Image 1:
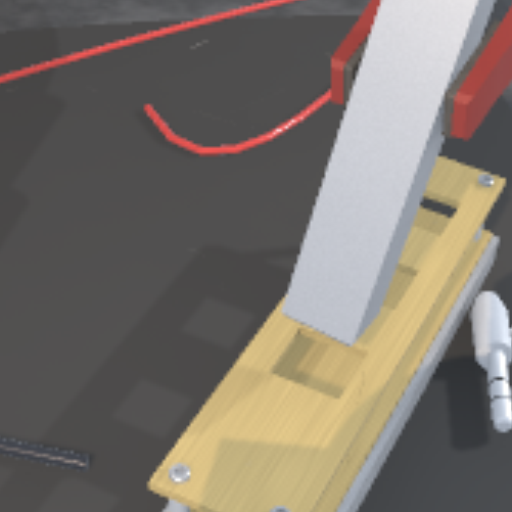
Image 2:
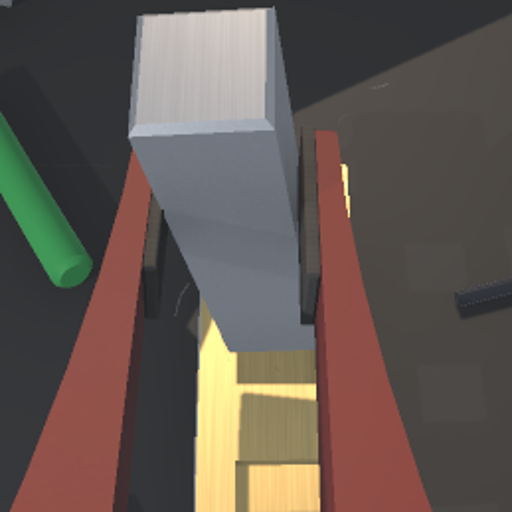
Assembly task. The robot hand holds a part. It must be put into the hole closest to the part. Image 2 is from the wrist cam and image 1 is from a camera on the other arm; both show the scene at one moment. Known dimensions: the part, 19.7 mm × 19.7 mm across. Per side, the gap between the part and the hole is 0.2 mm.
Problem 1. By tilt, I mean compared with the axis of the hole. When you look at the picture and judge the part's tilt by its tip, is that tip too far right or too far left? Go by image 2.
The tip is too far right.

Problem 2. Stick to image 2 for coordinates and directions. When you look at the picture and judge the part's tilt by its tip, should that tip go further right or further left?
The tip should go further left.

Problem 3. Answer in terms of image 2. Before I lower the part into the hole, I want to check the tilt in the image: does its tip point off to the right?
Yes

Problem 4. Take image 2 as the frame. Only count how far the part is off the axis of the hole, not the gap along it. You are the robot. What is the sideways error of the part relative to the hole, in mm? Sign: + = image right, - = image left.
-1.1 mm

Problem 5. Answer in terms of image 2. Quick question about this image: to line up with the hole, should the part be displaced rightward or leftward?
It should be displaced rightward.

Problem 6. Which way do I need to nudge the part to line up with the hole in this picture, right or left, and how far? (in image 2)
Right, 1.1 mm

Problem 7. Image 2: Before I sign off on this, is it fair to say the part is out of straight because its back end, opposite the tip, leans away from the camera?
No

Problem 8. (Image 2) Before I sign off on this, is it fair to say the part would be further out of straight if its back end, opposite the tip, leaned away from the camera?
No

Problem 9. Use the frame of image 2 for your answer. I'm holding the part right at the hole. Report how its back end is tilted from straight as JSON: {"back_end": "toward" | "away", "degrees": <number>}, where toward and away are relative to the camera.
{"back_end": "toward", "degrees": 14}
